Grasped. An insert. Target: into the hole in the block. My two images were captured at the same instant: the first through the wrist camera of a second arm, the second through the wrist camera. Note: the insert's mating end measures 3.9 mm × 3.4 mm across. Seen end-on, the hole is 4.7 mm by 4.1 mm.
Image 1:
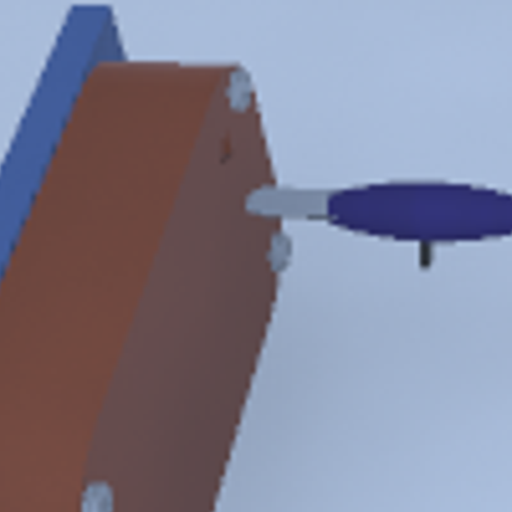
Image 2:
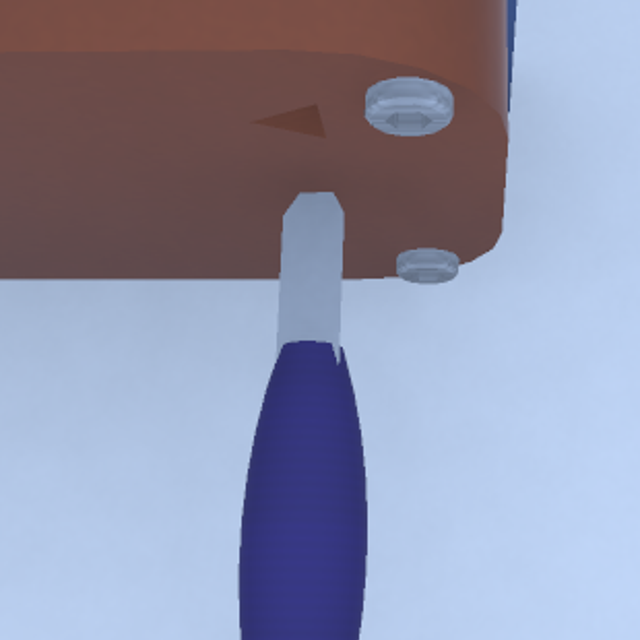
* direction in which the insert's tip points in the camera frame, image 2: [0.01, -0.94, 0.33]
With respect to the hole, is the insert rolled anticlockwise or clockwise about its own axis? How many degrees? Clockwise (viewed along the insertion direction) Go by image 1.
clockwise, 24°
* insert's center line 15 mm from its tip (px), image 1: (373, 209)
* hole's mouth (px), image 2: (297, 121)
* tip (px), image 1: (247, 205)
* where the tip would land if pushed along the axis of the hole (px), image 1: (240, 205)
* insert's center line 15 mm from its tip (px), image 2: (308, 431)
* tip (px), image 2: (318, 195)
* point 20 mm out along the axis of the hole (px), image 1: (398, 154)
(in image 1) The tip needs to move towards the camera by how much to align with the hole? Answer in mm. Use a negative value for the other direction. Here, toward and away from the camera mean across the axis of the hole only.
+7.1
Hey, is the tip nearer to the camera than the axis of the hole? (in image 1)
no
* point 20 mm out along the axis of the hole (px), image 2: (280, 481)
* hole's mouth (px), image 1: (226, 148)
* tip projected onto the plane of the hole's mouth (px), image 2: (319, 183)
